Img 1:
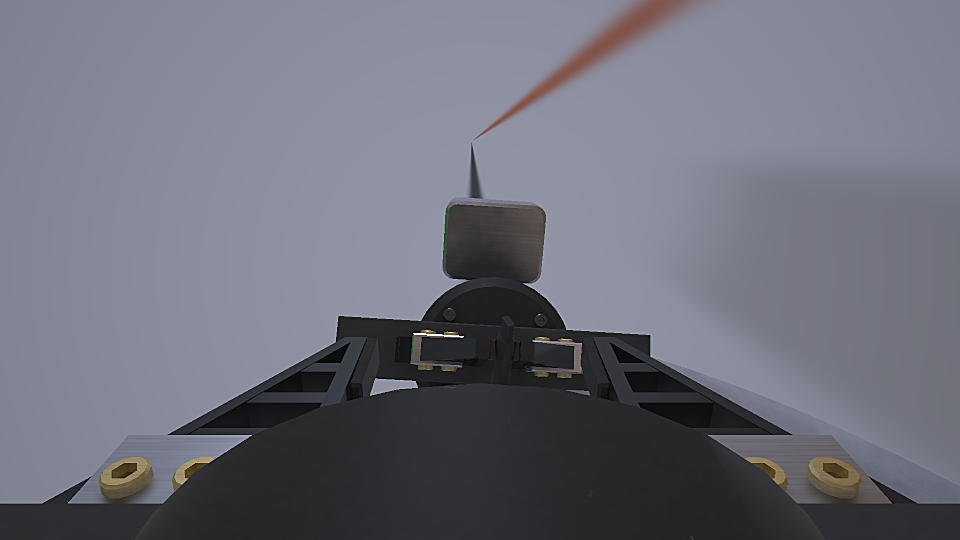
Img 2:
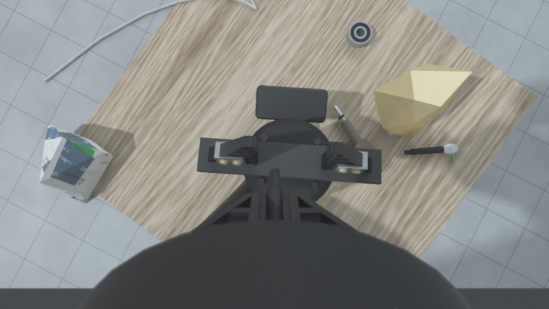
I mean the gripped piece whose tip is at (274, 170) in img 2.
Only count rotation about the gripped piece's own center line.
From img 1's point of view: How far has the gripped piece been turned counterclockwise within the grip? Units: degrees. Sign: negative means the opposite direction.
27

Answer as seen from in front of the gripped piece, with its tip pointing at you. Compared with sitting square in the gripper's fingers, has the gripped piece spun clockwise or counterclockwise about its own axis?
Counterclockwise

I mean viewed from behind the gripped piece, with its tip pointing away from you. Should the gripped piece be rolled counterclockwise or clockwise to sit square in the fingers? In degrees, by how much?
Counterclockwise, 27 degrees

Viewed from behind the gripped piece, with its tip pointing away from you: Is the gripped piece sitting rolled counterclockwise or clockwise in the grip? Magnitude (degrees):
Clockwise, 27 degrees
